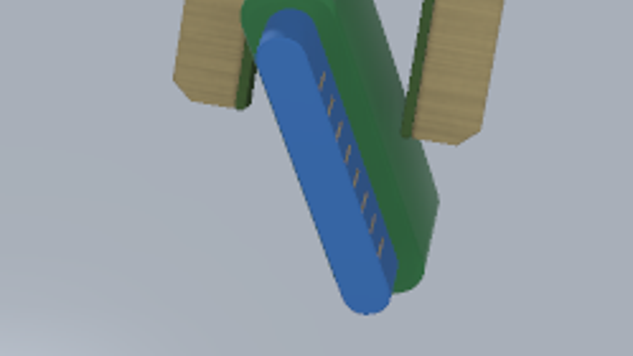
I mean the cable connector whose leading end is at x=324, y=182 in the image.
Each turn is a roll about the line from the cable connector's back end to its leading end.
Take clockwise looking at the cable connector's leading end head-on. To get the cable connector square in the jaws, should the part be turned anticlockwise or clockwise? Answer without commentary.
clockwise
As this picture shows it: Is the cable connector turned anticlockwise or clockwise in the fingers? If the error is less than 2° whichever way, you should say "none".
anticlockwise
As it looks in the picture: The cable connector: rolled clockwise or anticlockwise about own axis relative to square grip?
anticlockwise
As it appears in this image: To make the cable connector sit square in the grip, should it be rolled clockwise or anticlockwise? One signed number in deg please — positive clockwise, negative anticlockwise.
24
